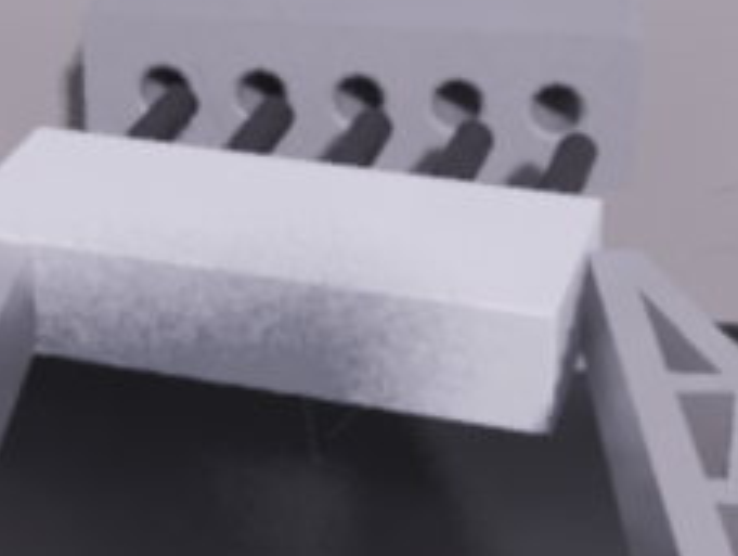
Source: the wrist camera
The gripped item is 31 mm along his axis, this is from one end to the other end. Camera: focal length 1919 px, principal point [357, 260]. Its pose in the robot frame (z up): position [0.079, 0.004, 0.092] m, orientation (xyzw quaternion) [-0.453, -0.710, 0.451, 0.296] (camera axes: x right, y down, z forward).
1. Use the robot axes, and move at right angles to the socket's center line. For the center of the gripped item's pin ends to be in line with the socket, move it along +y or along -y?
-y

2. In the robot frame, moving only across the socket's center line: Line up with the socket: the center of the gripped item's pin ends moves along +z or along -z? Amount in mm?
0.6 mm -z

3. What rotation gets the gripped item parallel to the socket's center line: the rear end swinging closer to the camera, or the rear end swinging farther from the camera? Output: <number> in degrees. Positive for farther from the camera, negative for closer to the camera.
-7.3

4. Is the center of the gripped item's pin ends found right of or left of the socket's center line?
Right

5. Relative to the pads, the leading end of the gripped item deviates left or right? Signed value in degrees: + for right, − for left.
16.2

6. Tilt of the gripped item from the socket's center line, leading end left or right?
Right

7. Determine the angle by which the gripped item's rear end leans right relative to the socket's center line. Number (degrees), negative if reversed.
-8.5

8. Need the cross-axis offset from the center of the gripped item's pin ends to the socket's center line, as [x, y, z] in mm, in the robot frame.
[0.6, -1.9, -0.6]

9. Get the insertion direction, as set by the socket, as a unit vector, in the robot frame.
[-0.95, -0.31, 0.00]

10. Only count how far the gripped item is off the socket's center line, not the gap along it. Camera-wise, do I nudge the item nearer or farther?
farther

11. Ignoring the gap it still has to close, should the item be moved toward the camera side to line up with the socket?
No

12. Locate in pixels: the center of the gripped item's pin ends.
[374, 125]

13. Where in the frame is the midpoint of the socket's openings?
[357, 102]

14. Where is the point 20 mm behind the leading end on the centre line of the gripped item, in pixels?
[293, 245]

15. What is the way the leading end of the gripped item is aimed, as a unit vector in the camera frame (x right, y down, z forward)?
[0.29, -0.47, 0.83]

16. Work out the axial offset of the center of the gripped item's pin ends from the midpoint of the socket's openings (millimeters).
6.8

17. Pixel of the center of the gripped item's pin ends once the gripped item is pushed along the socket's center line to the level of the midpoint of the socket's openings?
[382, 96]

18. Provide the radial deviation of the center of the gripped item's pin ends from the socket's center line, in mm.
2.1
